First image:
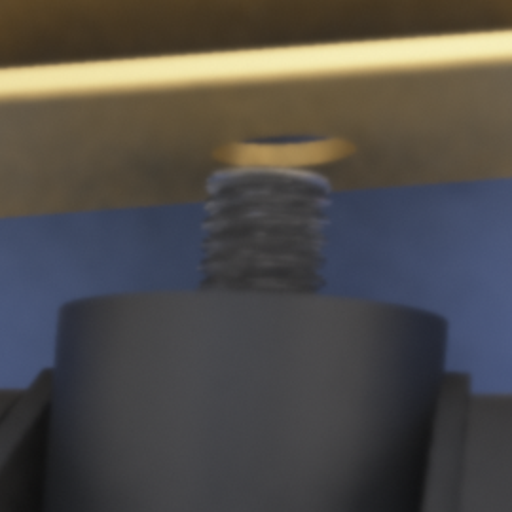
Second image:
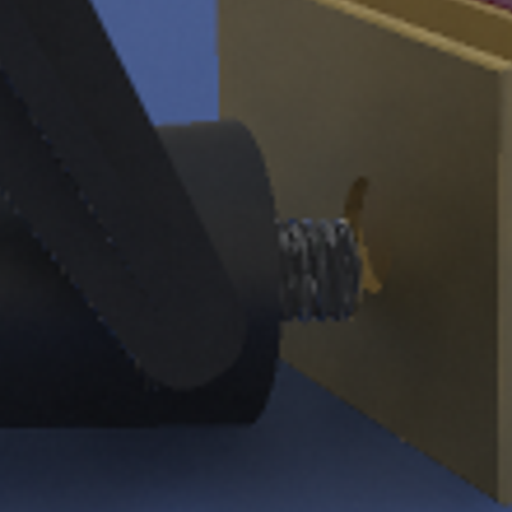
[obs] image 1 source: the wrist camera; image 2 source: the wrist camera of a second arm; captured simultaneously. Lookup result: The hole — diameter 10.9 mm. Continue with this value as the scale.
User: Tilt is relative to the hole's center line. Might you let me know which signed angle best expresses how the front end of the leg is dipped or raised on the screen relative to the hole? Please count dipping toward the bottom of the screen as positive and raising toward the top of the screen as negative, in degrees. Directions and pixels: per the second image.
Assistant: +4°

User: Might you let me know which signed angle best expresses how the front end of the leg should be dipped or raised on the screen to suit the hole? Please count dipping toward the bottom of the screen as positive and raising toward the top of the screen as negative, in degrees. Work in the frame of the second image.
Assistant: -4°

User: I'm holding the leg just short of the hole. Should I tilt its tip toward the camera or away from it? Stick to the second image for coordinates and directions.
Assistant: Away from the camera.

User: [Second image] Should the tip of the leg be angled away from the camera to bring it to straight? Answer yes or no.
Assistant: yes

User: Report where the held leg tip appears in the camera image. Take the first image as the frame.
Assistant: (270, 179)

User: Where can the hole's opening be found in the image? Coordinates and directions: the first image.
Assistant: (284, 151)

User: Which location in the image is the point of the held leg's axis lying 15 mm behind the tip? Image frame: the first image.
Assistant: (254, 374)

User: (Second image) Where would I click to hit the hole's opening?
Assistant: (367, 234)

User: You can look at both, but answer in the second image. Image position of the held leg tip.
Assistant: (347, 269)

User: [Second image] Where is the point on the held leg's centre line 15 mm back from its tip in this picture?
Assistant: (194, 275)

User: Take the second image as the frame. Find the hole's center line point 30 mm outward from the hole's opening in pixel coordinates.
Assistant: (64, 270)

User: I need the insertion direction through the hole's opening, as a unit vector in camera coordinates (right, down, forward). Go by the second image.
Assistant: [0.92, -0.13, 0.38]

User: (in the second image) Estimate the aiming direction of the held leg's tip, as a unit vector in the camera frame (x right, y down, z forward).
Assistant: [0.95, -0.05, 0.31]

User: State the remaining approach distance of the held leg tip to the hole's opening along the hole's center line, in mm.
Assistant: 1 mm

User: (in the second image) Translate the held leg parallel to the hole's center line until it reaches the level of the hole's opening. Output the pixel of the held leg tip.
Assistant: (360, 267)

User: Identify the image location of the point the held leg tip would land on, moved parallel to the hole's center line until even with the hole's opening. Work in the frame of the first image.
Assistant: (269, 163)

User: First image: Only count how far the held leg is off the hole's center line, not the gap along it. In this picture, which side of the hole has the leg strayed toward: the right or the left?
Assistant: It has strayed toward the left.

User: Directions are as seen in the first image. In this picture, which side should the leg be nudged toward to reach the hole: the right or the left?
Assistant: It should be nudged toward the right.
